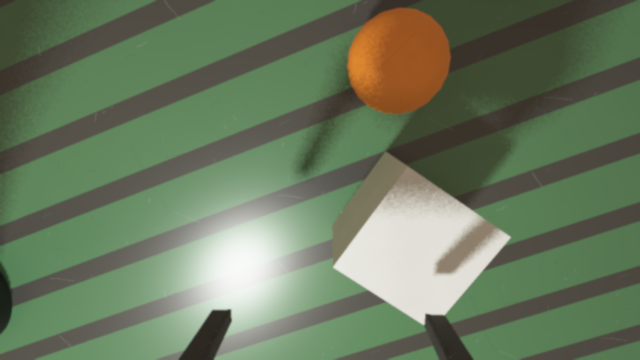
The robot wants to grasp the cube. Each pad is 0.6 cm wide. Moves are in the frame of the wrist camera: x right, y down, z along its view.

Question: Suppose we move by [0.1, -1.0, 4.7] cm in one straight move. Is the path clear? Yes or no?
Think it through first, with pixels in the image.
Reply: Path of the gripper's tip: [327, 317] to [327, 266]
Height above the table: 8.3 cm to 3.5 cm
After 2.2 cm, a finger hits the cube at [414, 287].
Answer: No

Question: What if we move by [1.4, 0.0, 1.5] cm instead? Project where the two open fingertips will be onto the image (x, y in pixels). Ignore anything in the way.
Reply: [267, 302] and [442, 306]

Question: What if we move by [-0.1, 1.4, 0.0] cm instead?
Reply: [229, 347] and [422, 352]

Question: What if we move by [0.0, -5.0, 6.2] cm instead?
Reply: [258, 196] and [392, 197]

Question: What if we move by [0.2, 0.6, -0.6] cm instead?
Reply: [233, 335] and [434, 340]

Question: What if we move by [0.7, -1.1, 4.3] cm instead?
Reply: [264, 264] and [412, 266]

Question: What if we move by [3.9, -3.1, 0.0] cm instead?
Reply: [320, 244] and [514, 247]
